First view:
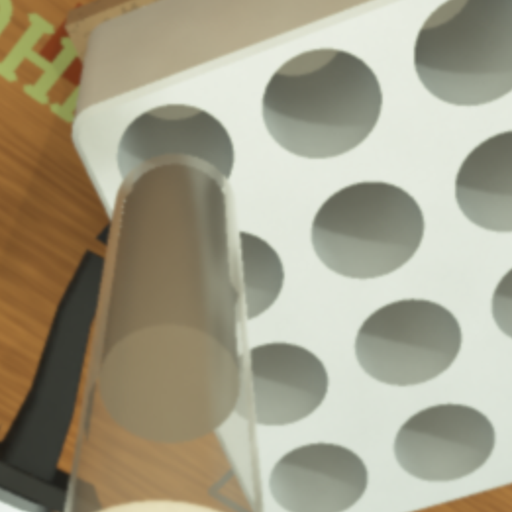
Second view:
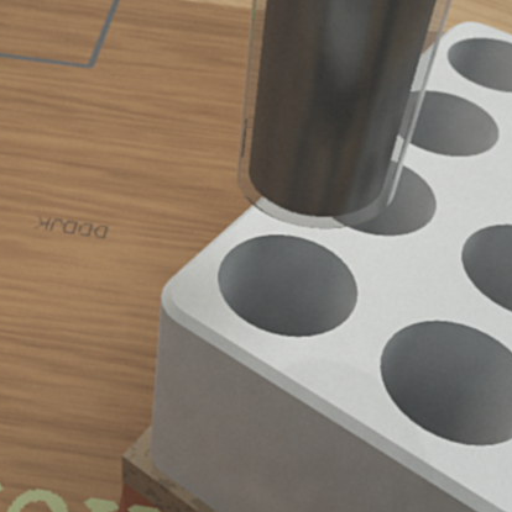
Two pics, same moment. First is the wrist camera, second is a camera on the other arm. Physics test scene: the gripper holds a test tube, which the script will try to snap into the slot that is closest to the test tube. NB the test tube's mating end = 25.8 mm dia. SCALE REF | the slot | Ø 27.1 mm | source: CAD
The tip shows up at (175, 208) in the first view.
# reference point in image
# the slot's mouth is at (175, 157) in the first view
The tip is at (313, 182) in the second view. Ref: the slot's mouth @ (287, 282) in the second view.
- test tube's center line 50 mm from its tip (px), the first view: (171, 336)

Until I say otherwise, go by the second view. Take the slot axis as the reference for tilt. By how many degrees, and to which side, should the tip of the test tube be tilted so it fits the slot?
4° to the left

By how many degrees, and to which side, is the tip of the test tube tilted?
4° to the right
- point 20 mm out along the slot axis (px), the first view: (176, 199)
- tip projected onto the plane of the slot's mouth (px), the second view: (286, 283)
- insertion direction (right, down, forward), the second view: [-0.05, 0.60, 0.79]
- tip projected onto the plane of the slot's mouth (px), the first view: (174, 157)
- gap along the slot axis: 24.3 mm

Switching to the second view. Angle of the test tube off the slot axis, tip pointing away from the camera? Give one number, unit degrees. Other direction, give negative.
-1
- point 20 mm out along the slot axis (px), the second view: (309, 202)

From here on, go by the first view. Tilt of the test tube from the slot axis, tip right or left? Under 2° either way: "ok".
ok
